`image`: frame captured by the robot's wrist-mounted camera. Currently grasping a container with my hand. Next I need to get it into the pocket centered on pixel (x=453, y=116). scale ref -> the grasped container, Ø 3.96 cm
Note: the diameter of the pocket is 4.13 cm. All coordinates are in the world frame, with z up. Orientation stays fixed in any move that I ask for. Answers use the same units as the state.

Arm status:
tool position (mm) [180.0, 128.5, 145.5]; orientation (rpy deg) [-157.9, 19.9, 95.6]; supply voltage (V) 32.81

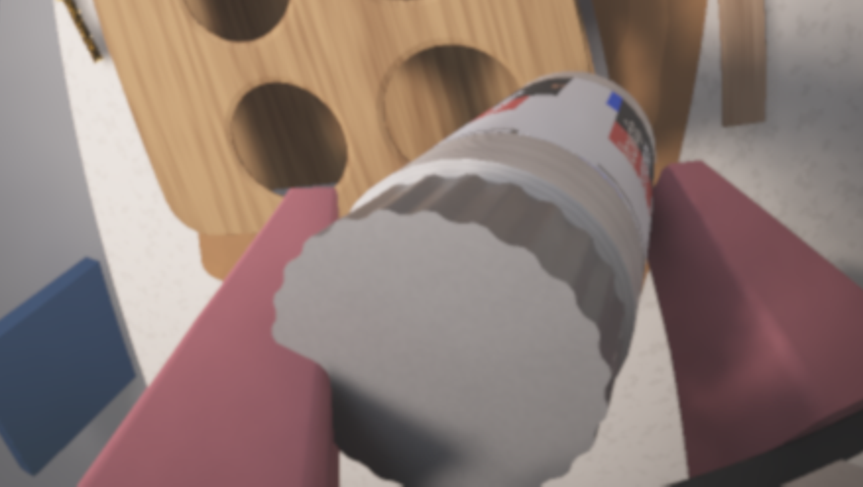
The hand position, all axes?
[180.0, 128.5, 145.5]
